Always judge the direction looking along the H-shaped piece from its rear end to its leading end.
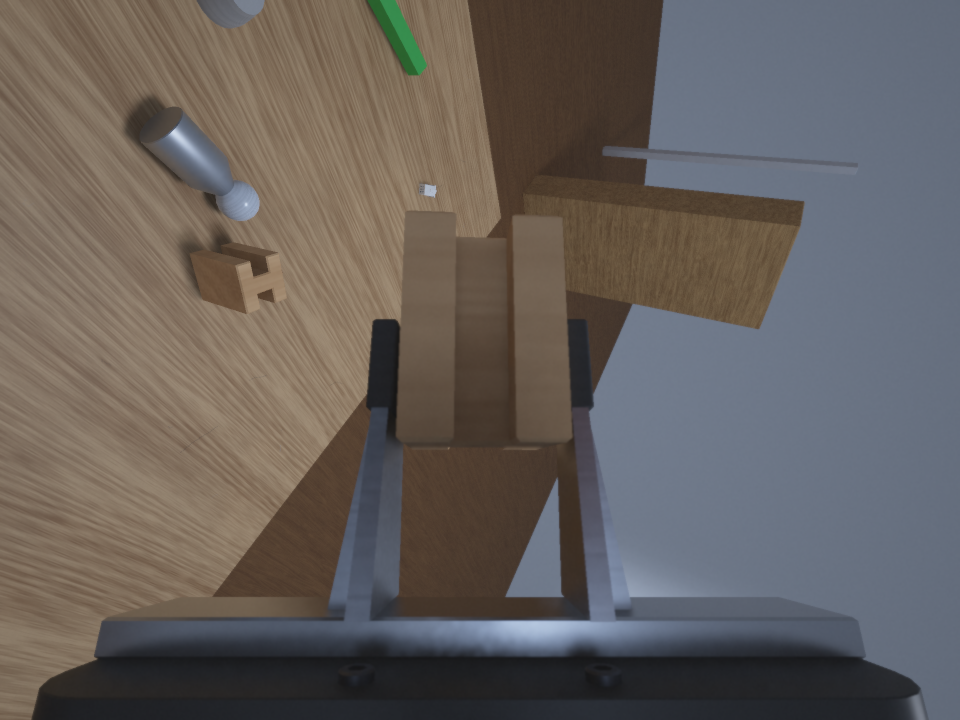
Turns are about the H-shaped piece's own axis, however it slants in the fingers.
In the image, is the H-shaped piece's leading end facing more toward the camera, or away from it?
Away
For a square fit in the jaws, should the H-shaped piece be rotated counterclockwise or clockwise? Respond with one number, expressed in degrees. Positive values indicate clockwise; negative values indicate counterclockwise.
-4
